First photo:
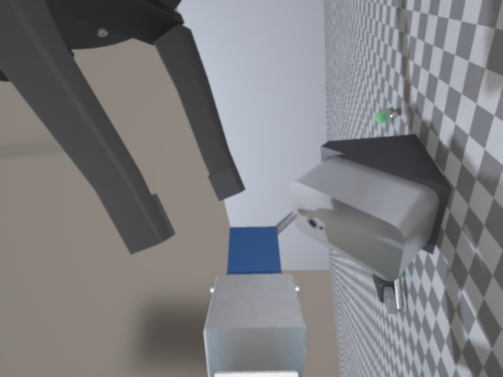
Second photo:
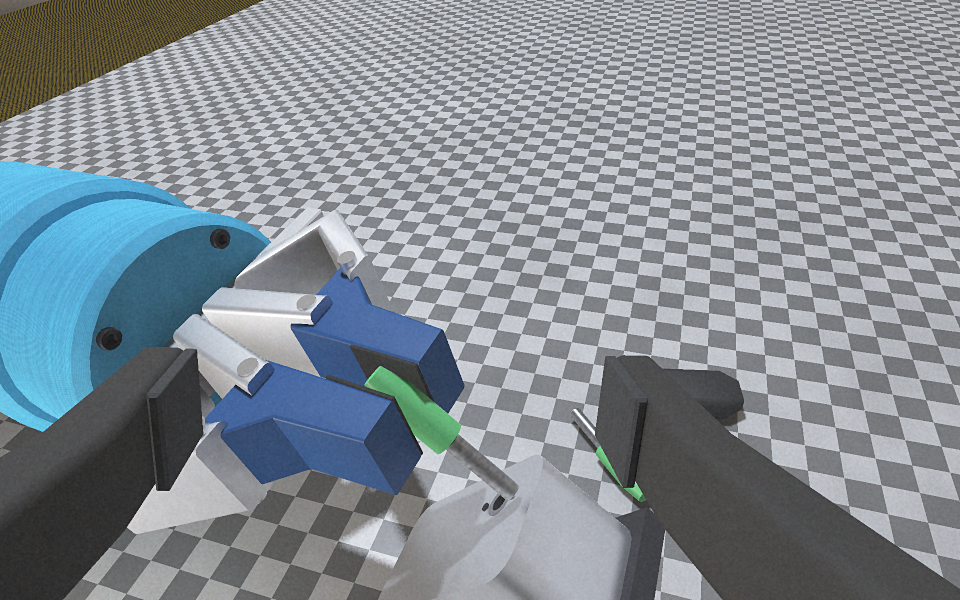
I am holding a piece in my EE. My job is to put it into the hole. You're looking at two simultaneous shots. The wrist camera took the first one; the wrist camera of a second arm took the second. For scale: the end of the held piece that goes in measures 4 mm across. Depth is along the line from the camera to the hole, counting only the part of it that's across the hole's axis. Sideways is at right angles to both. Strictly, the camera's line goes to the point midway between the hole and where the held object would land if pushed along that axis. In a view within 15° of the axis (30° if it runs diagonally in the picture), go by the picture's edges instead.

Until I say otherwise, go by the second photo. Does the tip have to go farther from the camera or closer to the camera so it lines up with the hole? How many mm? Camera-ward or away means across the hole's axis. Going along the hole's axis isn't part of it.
8.5 mm farther
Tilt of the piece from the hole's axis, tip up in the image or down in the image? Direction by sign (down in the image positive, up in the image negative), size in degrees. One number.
1
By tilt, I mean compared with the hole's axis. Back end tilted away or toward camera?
away
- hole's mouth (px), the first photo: [312, 223]
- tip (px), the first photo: [295, 214]
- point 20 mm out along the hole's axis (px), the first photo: [283, 248]
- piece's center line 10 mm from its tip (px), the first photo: [281, 226]
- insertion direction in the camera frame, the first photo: [0.73, -0.49, 0.47]
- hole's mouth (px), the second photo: [499, 501]
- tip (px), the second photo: [514, 494]
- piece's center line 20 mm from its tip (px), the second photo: [441, 433]
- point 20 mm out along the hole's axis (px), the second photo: [430, 445]
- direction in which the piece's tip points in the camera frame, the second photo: [0.75, 0.66, 0.12]
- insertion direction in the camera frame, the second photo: [0.74, 0.65, 0.16]
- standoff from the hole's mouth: 2.0 mm
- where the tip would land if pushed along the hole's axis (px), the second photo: [521, 499]
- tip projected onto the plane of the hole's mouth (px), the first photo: [297, 211]
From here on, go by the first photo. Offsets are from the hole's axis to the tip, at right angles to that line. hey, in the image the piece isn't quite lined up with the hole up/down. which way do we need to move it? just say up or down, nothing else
down
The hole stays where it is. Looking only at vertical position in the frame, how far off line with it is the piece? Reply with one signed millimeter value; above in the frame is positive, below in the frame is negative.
+8.4 mm
